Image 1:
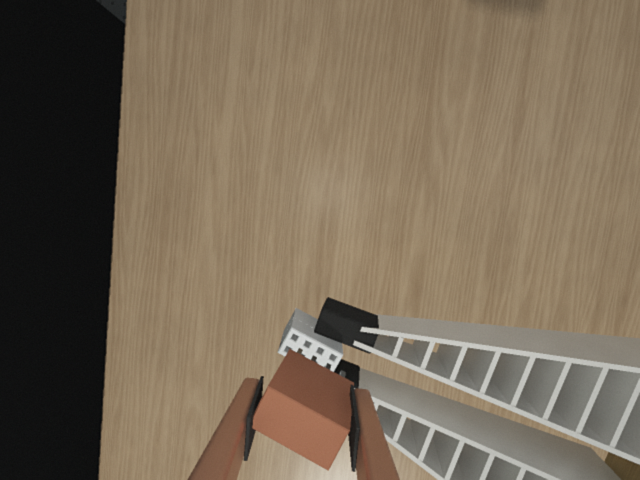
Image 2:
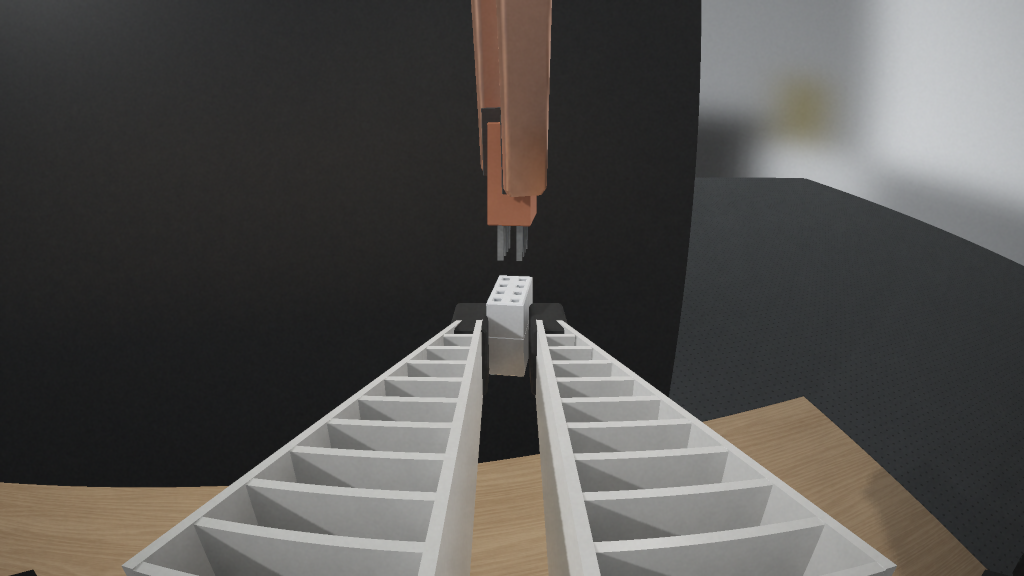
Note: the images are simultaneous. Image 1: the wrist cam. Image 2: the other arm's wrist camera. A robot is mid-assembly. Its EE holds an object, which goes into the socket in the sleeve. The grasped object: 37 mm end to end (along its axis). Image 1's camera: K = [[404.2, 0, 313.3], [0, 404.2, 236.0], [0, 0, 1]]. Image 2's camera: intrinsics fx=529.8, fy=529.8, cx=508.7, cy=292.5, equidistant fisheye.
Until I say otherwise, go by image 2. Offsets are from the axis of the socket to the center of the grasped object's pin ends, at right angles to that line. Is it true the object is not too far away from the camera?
Yes
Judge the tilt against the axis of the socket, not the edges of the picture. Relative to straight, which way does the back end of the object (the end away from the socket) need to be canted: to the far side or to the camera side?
Camera side
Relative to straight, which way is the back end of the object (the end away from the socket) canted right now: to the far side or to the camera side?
Far side
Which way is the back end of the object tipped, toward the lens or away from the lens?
Away from the lens
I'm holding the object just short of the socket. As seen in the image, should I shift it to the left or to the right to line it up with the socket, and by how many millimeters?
To the left, 1 mm
